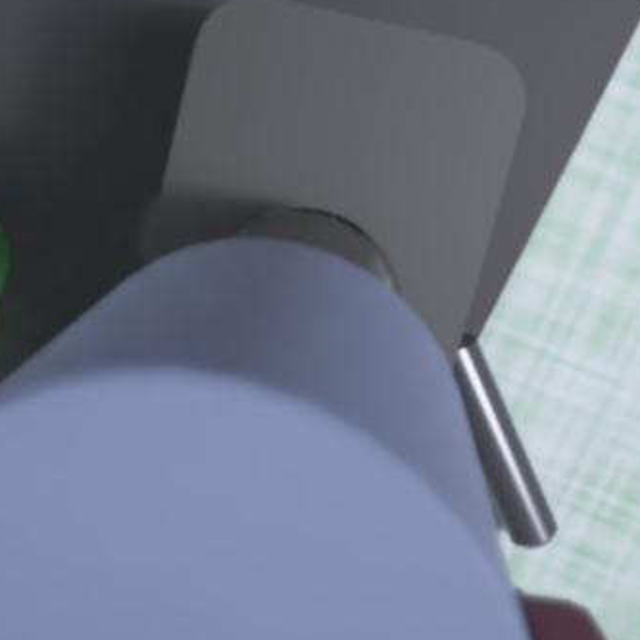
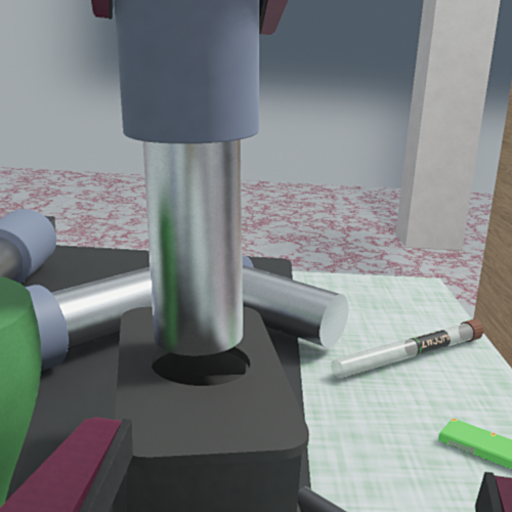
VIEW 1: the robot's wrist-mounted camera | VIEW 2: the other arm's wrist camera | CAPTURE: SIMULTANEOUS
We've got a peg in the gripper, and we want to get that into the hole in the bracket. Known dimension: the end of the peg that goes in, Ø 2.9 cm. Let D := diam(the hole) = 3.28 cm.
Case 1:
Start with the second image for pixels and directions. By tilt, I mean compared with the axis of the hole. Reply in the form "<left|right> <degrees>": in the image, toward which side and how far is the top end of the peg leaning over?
left 3
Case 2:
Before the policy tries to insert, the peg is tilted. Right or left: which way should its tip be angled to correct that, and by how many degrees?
Left, 3 degrees
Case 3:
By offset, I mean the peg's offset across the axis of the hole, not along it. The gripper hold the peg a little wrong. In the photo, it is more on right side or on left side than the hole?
Left side
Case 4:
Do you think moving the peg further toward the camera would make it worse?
No
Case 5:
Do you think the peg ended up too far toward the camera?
No
